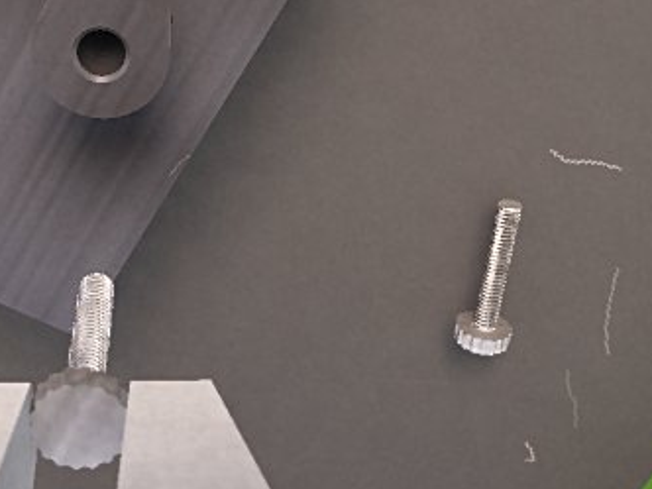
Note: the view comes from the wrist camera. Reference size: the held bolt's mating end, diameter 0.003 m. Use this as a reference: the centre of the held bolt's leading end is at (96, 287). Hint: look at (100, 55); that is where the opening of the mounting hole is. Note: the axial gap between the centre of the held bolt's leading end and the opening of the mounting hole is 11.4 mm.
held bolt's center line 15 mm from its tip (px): (84, 386)
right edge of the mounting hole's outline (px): (125, 59)
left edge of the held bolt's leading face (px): (79, 284)
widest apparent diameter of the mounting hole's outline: 50 px
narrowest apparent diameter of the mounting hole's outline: 46 px
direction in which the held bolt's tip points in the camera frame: [-0.04, -0.42, 0.91]
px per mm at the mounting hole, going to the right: 11.5
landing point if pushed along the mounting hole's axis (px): (105, 222)
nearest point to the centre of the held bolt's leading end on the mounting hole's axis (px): (91, 105)
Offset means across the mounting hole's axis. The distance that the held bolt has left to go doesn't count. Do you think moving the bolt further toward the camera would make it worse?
No
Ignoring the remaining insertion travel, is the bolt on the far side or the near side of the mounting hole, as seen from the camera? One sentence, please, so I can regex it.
It is on the far side.
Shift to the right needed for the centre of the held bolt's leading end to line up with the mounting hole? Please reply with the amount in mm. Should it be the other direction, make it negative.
-2.7
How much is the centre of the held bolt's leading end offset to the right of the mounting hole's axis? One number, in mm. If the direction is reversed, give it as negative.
2.7
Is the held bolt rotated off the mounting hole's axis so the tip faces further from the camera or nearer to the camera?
further
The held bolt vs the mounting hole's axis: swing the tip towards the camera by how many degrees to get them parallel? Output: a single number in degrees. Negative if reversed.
4
